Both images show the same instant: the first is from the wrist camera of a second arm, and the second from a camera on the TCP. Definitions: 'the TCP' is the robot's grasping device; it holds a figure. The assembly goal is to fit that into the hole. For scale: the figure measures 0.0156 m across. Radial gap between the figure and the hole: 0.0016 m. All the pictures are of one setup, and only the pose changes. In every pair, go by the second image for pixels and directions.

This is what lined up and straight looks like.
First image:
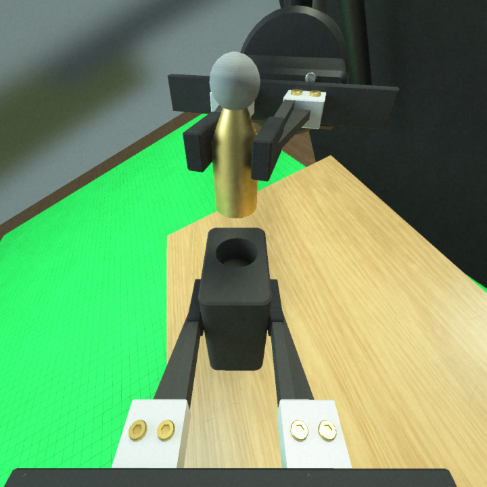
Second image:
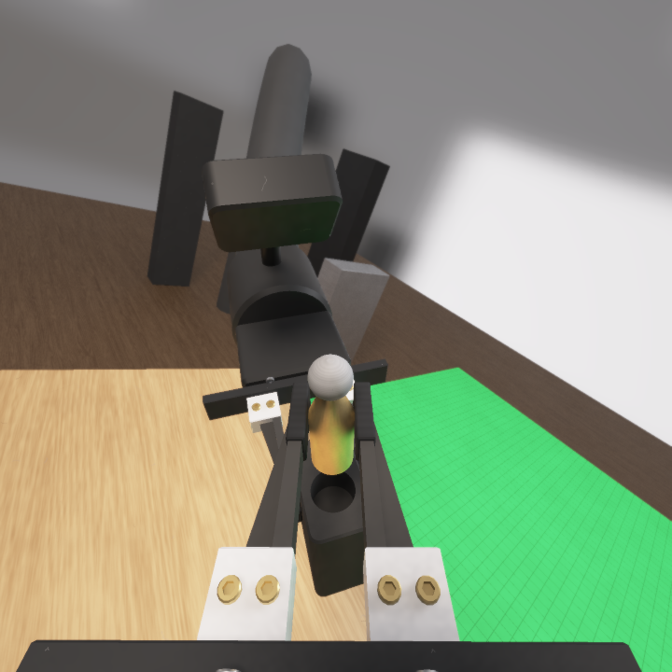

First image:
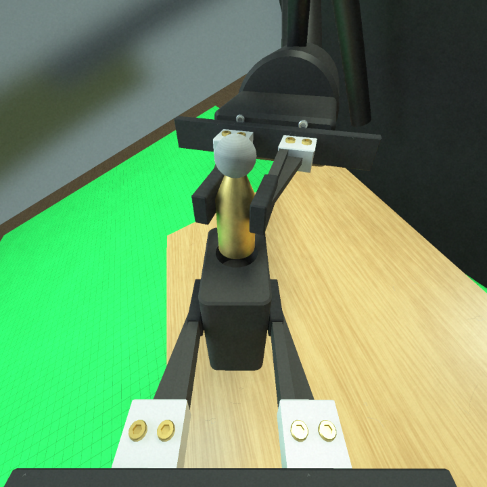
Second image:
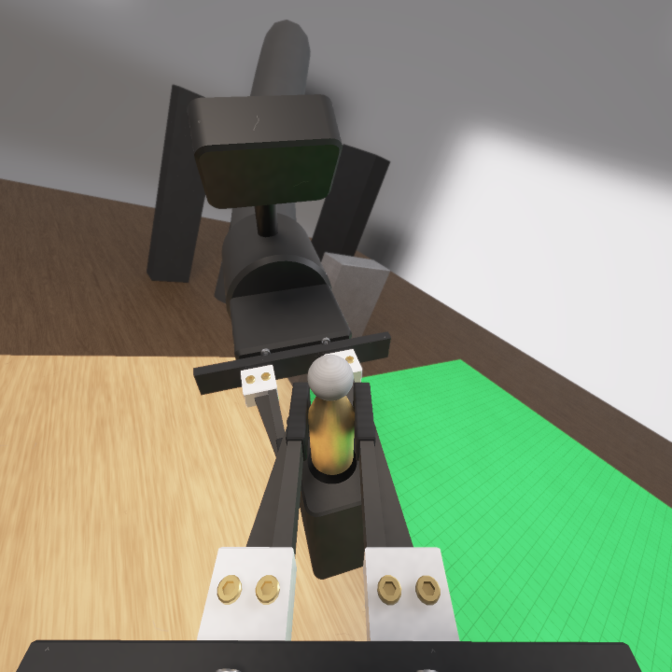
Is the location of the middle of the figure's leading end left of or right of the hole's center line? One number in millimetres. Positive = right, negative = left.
0.0
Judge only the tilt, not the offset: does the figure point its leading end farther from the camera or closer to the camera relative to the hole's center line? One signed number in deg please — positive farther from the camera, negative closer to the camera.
0
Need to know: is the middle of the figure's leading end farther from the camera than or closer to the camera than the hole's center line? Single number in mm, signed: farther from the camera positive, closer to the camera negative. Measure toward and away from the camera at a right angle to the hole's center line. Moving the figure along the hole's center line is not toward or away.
0.0
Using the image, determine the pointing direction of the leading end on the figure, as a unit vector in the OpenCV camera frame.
[0.01, 0.80, 0.60]

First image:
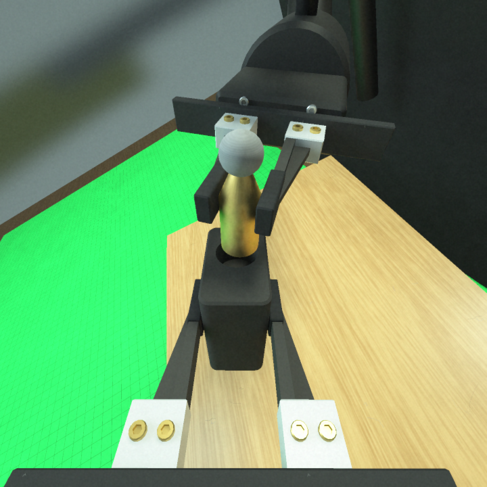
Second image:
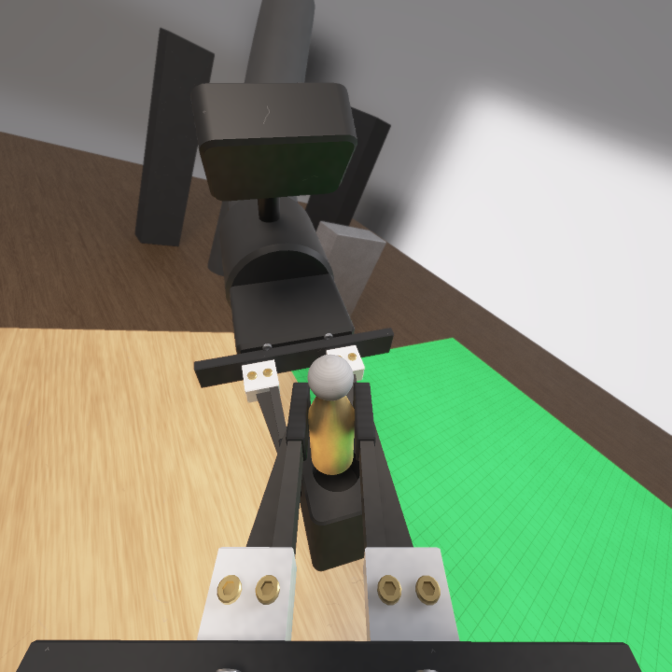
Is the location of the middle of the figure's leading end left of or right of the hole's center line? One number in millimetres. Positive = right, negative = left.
-1.8
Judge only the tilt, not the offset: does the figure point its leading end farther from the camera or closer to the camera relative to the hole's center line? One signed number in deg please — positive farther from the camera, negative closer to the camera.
-5
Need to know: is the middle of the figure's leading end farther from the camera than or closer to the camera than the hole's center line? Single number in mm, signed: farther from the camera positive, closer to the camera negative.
1.0
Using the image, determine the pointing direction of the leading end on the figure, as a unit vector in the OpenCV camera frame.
[0.01, 0.80, 0.60]
